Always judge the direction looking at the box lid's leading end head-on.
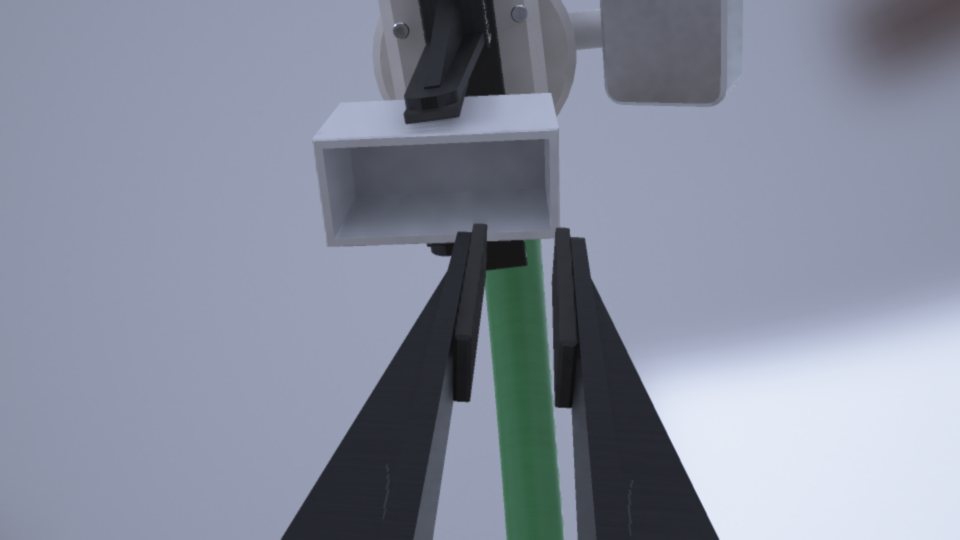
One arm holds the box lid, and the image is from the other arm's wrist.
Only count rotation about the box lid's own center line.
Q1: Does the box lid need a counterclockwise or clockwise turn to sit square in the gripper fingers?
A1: Counterclockwise
